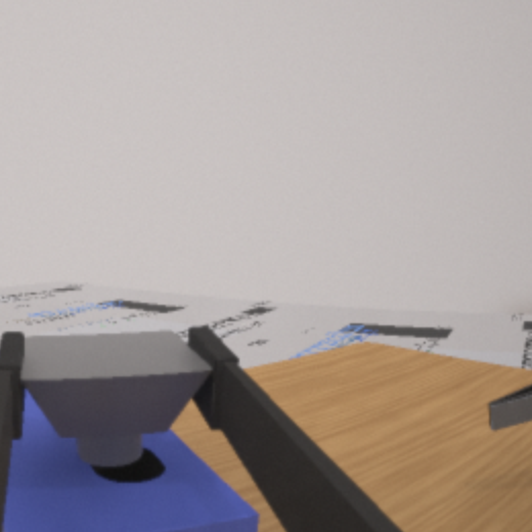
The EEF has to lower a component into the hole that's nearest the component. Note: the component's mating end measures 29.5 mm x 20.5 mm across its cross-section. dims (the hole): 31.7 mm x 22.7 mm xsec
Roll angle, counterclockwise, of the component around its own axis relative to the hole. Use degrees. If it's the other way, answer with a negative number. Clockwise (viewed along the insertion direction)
-8.3
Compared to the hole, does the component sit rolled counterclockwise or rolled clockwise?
clockwise
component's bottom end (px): (108, 449)
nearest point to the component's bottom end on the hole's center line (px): (125, 452)
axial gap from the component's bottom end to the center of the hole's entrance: 3.7 mm
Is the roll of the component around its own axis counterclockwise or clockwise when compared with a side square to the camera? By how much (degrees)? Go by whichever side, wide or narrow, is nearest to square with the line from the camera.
counterclockwise, 5.8°
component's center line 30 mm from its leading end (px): (107, 361)
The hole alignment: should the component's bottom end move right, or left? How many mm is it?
right, 5.6 mm
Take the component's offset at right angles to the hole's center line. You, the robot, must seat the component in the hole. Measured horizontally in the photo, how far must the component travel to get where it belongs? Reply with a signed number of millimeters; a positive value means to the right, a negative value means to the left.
+5.6 mm
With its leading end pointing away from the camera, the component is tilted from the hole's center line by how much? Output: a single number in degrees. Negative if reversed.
-0.3
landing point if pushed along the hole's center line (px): (108, 459)
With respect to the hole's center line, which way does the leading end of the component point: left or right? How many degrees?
right, 1.6°
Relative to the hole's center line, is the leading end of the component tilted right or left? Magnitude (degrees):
right, 1.6°
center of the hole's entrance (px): (125, 462)
